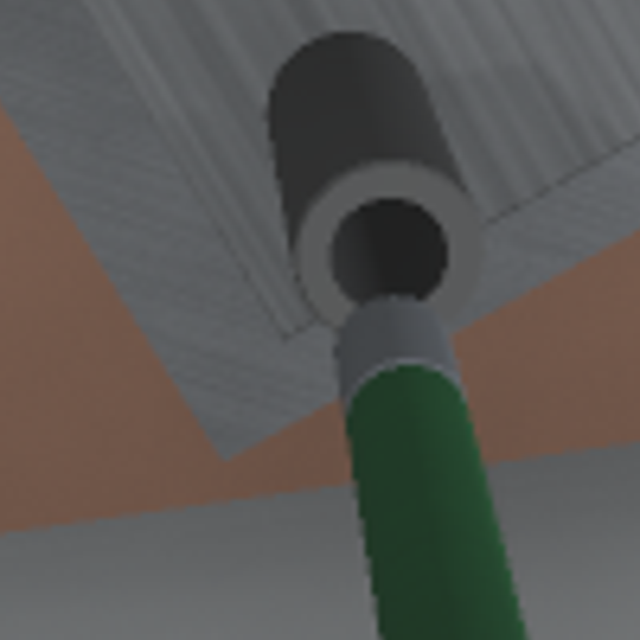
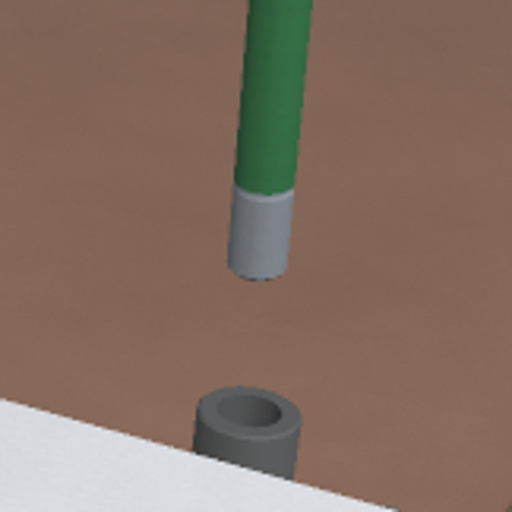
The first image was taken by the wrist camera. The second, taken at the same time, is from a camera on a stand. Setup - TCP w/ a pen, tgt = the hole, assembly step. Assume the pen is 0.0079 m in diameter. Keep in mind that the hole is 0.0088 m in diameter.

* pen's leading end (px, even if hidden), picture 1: x=391, y=345
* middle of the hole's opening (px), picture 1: x=388, y=255
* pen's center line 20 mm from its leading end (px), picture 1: x=416, y=465
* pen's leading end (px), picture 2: x=256, y=270
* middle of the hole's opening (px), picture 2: x=249, y=410
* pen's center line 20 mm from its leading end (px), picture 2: x=268, y=133
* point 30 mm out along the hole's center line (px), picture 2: x=275, y=208
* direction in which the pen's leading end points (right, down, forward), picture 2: [-0.06, 0.81, 0.59]
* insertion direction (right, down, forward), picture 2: [-0.09, 0.84, 0.53]
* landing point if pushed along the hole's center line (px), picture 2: x=238, y=409
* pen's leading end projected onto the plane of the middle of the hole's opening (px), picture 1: x=369, y=262
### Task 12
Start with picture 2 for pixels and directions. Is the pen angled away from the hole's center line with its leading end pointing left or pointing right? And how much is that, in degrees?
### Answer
2 degrees right
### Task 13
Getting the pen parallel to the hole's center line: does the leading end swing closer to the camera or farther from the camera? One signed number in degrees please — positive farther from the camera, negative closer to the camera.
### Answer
-4
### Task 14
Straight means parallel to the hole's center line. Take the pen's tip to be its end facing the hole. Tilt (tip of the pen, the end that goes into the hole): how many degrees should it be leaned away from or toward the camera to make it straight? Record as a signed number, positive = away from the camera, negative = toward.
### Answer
-4°
